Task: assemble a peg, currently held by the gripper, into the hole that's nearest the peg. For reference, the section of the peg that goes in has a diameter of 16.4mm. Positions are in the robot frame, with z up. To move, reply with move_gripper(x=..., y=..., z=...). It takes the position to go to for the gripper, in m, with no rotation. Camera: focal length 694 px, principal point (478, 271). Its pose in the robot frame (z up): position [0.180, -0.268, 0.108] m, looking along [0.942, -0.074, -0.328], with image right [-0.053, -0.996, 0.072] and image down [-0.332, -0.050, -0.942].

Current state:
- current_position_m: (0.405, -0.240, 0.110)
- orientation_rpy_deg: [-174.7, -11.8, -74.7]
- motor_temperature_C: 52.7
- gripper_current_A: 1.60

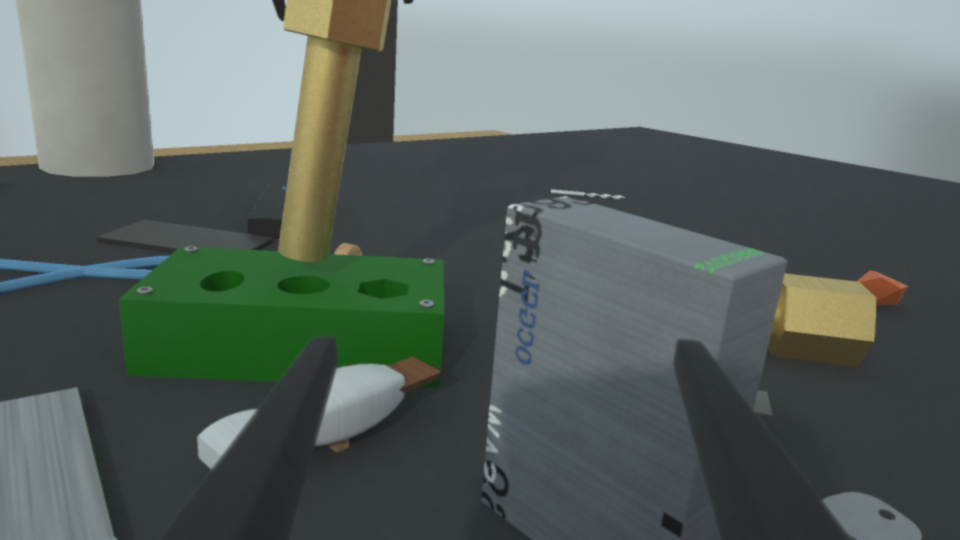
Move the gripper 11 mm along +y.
move_gripper(x=0.405, y=-0.229, z=0.110)

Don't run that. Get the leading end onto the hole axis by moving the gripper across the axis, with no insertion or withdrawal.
move_gripper(x=0.398, y=-0.241, z=0.110)

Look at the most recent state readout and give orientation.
[-174.7, -11.8, -74.7]
